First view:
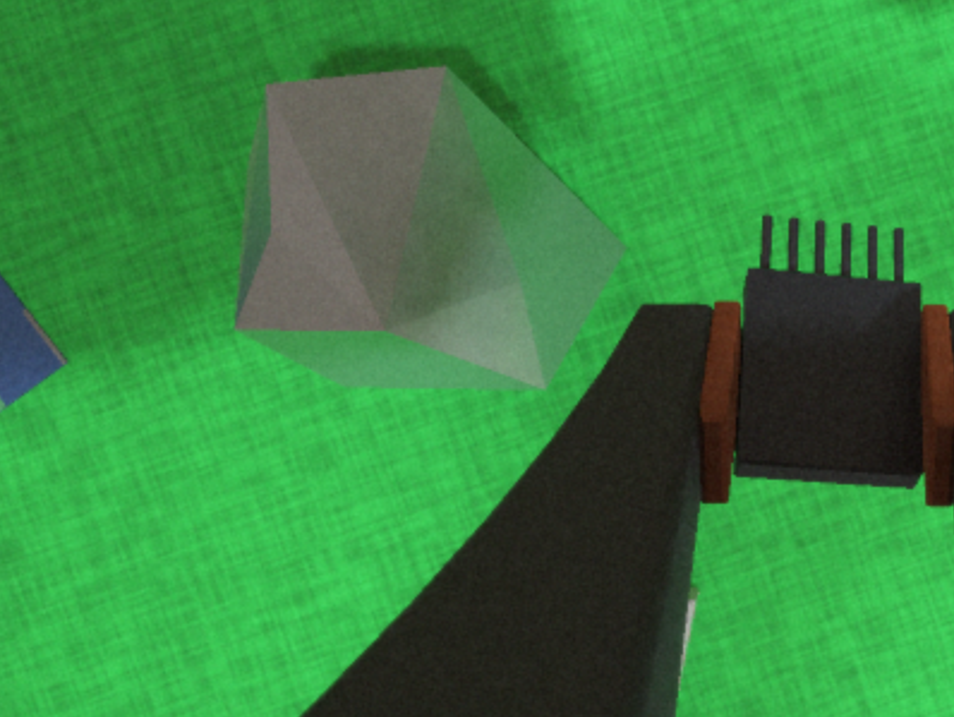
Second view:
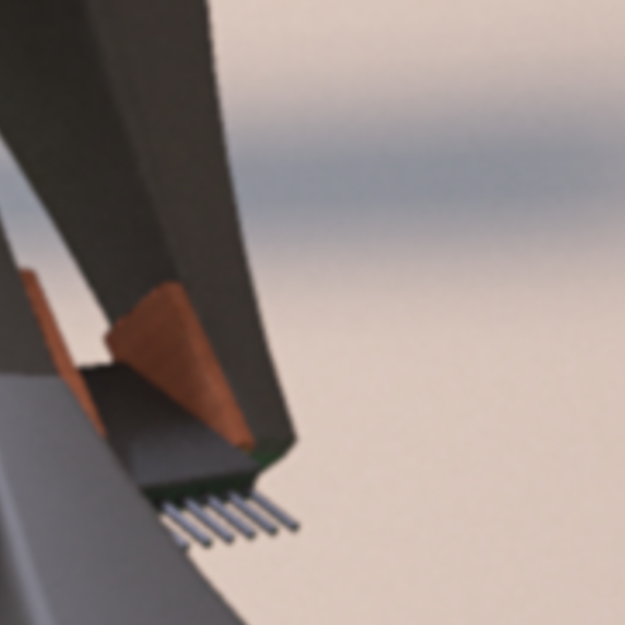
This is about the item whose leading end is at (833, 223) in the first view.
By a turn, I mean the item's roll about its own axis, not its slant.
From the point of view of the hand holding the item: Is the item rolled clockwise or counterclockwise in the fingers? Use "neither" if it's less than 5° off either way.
Clockwise
